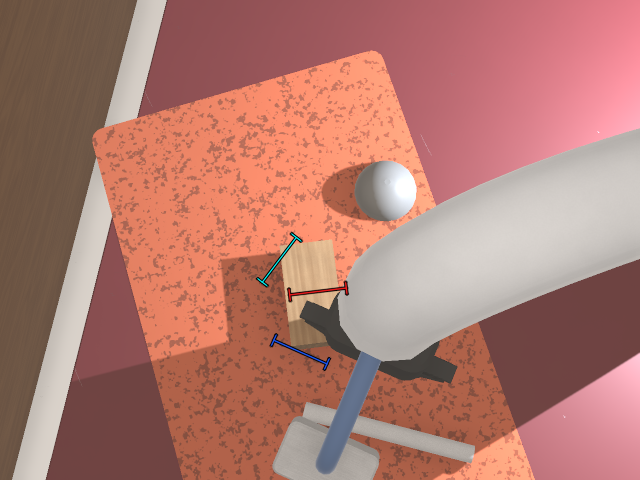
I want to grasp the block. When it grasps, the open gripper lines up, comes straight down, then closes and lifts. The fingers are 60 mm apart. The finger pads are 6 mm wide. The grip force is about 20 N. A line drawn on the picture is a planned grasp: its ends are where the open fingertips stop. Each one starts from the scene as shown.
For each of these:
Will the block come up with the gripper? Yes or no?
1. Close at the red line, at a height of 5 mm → No
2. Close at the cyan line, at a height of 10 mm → No
